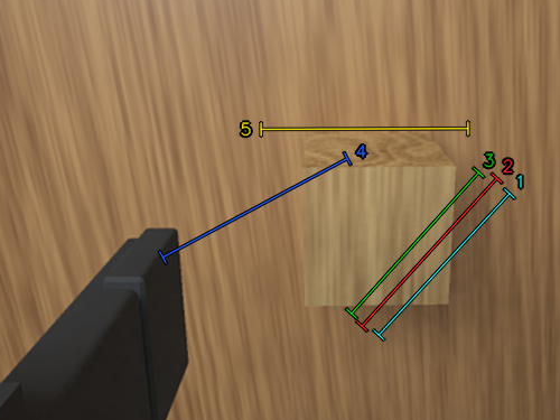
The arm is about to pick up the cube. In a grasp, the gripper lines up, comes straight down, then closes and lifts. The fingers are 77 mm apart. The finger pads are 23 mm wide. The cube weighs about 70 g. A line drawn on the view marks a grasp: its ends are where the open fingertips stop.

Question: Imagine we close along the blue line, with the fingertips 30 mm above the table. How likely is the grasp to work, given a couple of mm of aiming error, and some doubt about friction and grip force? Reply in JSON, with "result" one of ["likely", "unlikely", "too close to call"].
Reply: {"result": "unlikely"}
